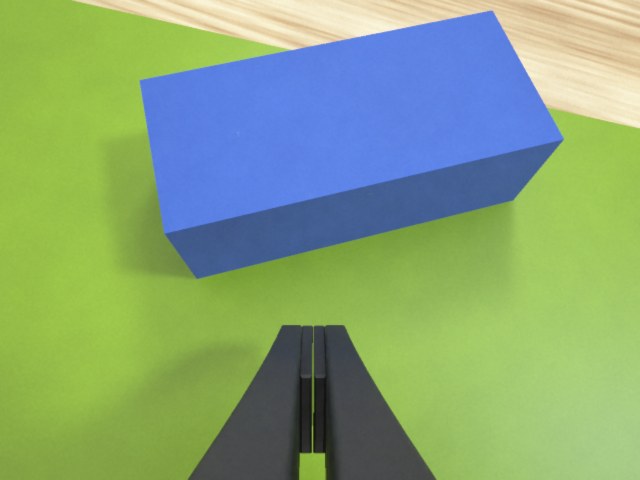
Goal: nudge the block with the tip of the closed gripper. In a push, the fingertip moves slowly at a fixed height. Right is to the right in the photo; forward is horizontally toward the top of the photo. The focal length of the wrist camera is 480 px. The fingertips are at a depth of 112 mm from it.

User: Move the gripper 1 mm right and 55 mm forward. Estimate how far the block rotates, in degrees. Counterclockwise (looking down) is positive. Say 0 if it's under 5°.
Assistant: -17
